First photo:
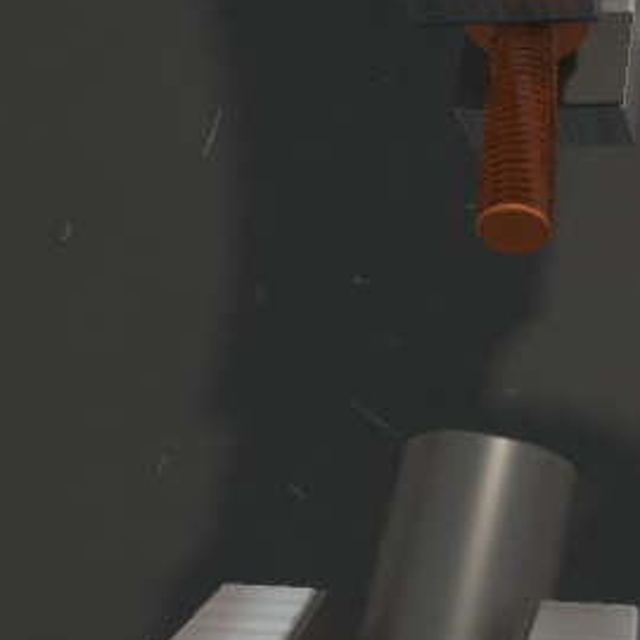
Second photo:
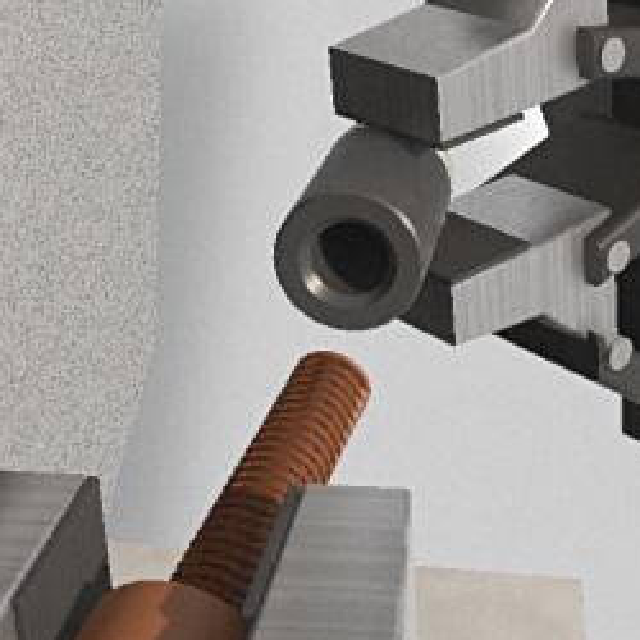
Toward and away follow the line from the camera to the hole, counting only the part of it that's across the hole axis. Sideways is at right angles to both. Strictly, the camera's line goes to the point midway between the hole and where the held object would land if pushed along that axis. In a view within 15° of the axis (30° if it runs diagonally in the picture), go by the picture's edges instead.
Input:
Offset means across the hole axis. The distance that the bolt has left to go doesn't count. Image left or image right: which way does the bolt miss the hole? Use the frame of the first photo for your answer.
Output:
Image left

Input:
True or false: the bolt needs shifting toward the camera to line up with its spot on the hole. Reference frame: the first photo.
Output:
False

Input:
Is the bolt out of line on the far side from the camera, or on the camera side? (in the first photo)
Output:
On the camera side, 2 mm.

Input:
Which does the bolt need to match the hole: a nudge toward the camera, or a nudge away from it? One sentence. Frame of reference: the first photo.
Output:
It needs a nudge away from the camera.

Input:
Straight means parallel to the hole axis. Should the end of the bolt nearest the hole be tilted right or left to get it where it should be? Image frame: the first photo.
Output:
left

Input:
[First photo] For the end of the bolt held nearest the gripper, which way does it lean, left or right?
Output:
left

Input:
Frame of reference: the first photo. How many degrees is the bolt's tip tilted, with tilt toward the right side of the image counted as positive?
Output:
7°

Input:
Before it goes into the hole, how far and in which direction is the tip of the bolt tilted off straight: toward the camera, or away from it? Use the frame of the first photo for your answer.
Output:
12° toward the camera

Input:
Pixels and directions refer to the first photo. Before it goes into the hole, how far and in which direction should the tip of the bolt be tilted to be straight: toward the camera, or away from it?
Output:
12° away from the camera
